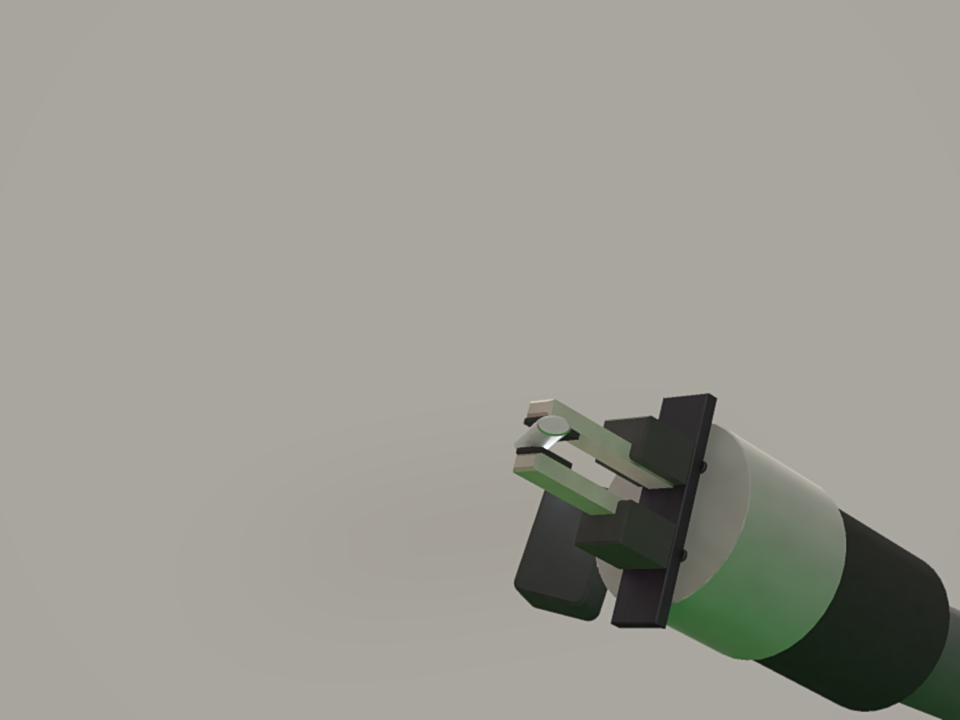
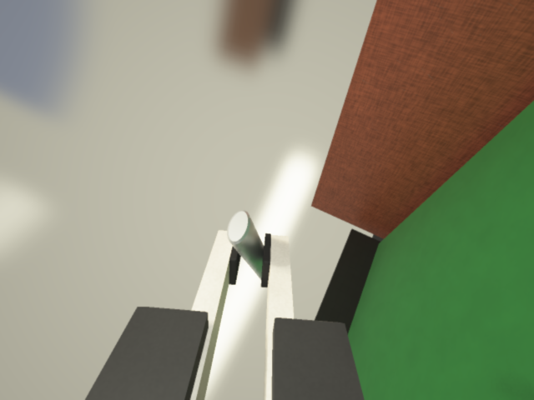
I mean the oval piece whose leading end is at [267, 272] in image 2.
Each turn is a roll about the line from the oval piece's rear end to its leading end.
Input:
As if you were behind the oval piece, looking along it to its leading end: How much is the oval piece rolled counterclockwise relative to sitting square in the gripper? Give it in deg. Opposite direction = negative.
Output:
-10.1
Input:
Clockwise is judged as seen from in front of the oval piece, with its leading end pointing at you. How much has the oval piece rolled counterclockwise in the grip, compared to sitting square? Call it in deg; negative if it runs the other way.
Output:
10.1
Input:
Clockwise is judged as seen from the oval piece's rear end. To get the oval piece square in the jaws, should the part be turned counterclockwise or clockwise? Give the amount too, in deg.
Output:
Counterclockwise, 10.1 degrees
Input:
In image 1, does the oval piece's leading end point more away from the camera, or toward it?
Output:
Toward
